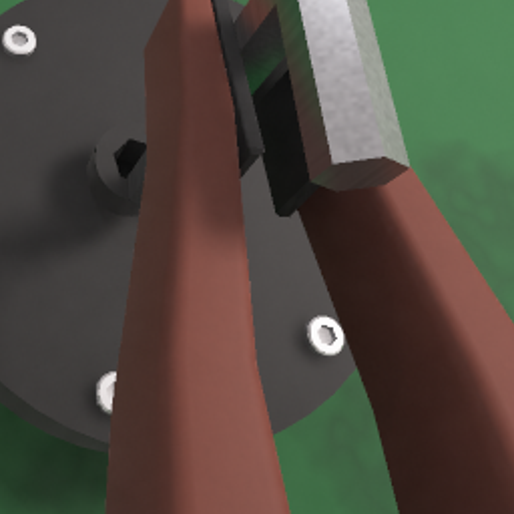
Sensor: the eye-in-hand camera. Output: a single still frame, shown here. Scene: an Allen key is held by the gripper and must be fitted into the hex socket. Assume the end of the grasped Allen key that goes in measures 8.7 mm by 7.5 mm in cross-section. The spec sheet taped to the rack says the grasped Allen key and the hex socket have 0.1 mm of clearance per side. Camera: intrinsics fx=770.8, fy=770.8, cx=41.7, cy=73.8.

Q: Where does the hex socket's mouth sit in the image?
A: (136, 161)
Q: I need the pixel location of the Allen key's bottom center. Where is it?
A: (148, 189)
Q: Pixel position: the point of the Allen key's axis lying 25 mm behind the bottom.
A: (194, 130)
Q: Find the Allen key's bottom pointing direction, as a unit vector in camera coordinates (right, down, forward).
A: [-0.16, 0.48, 0.86]
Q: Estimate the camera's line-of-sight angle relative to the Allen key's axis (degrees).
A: 27
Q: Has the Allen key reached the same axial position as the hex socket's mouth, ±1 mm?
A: Yes
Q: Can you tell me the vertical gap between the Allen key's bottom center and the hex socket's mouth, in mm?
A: 0
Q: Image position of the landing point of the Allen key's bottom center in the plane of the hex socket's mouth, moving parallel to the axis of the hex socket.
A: (148, 190)
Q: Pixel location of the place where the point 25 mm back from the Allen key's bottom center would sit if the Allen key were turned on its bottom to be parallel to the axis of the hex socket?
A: (191, 135)
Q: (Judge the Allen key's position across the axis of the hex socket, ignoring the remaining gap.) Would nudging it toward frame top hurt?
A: No
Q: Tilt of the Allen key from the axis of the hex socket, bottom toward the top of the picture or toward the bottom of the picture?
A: Down
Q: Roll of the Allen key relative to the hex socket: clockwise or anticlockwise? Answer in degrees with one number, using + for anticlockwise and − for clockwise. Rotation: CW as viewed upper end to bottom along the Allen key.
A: -14
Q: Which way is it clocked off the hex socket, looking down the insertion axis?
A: Clockwise
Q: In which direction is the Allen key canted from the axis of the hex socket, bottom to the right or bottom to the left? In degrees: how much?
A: 1° left
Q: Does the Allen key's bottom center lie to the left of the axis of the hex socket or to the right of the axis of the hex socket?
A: Right
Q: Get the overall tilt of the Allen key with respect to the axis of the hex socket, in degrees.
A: 2
